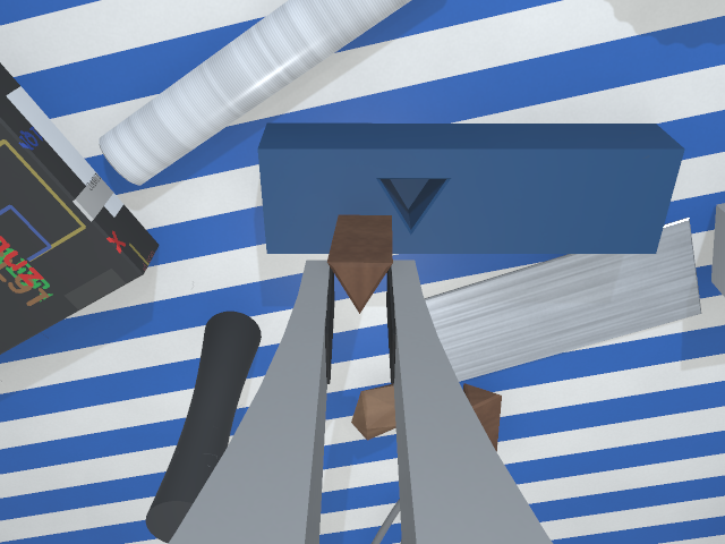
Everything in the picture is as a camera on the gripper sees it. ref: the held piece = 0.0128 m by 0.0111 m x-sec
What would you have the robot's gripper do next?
Swing the held piece's tail end 10 degrees to the far side, pivoting on its tip. Shift the held piece 12.0 mm right and 6.4 mm to the near side. Then guide it straight in.
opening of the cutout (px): (412, 197)
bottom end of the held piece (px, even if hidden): (365, 228)
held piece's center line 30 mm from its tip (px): (360, 275)
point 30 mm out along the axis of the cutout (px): (423, 263)
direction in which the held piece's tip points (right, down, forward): [0.04, -0.36, 0.93]
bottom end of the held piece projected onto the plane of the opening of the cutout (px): (365, 225)
